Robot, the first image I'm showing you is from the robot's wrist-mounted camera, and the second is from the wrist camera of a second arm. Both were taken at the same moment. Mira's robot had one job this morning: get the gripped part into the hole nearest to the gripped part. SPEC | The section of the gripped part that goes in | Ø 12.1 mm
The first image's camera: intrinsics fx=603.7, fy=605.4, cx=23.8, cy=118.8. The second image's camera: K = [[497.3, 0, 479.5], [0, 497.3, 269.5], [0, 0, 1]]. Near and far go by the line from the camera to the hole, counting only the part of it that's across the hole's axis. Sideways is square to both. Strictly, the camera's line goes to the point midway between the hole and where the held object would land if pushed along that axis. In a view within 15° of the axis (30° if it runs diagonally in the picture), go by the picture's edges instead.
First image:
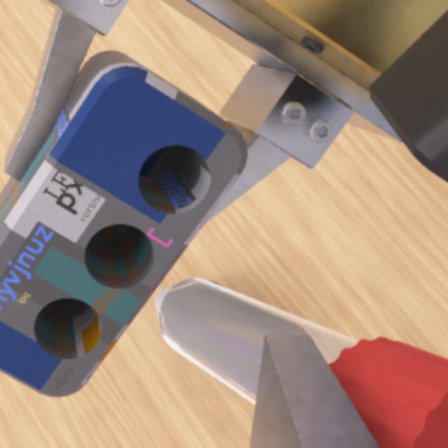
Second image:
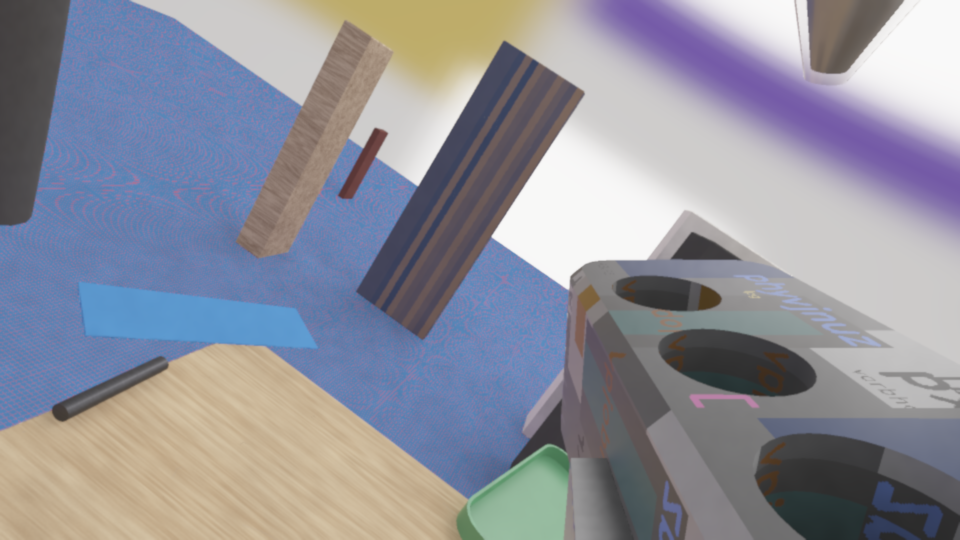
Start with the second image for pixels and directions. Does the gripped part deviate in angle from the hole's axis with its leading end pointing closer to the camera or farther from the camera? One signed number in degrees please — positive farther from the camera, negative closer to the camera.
+20
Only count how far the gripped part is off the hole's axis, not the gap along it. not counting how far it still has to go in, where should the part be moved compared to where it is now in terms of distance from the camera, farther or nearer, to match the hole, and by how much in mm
farther, 5.7 mm
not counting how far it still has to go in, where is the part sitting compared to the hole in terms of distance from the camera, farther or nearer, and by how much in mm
nearer, 5.7 mm
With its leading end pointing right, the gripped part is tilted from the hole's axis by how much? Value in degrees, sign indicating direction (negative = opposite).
-7
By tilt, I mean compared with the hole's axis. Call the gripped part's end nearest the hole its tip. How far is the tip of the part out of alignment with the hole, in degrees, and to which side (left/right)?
7 degrees, left
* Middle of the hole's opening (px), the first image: (119,256)
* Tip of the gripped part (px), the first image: (162,299)
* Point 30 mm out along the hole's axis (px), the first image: (142,331)
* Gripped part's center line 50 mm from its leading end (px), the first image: (397,424)
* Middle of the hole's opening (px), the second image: (732,358)
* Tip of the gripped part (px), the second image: (825,79)
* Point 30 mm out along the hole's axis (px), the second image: (782,68)
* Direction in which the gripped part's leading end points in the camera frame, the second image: [0.07, 0.78, 0.62]
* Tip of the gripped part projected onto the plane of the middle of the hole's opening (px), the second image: (763,389)
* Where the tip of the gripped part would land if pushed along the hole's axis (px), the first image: (136,233)
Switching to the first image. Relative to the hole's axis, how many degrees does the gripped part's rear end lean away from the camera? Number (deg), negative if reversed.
-10
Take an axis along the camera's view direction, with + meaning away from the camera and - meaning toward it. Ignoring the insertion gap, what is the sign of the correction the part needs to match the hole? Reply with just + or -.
+
